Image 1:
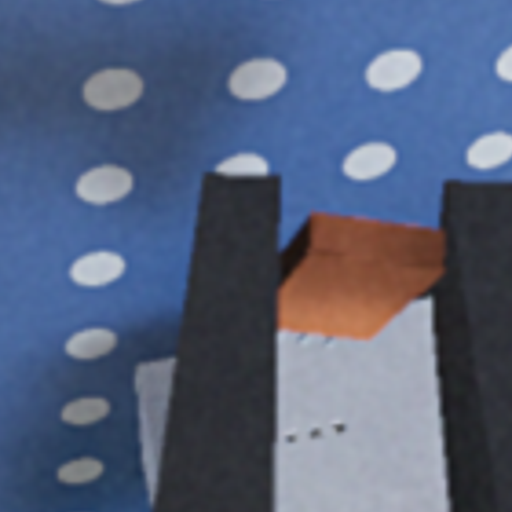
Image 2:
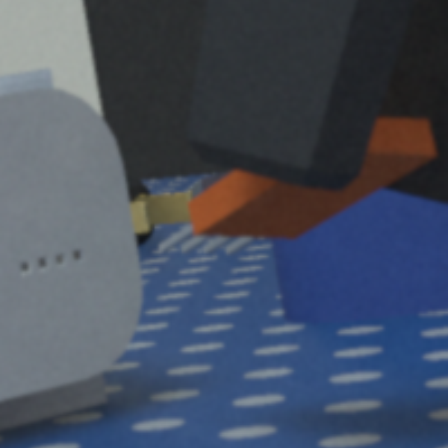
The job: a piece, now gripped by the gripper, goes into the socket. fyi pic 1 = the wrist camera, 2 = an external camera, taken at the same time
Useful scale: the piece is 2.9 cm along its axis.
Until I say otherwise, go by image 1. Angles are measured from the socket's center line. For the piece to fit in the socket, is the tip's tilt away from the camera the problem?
Yes
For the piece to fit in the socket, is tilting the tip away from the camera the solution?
No
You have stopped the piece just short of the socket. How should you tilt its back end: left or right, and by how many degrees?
Left, 13.3°
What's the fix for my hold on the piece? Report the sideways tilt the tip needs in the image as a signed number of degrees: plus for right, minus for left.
13.3°
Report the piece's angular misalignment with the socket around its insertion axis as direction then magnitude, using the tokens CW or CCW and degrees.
CW 13.9
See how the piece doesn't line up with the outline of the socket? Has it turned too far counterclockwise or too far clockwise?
clockwise
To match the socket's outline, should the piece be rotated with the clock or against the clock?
against
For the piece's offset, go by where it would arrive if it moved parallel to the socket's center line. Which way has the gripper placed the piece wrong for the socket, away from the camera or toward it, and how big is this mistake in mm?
Toward the camera, 1 mm.
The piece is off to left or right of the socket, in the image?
Left
